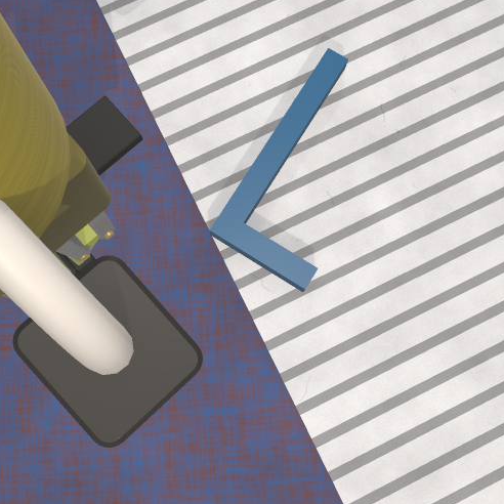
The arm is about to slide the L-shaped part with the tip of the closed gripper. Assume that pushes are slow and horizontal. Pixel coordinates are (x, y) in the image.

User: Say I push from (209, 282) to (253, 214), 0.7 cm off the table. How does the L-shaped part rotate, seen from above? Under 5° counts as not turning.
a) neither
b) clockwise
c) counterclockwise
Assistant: a
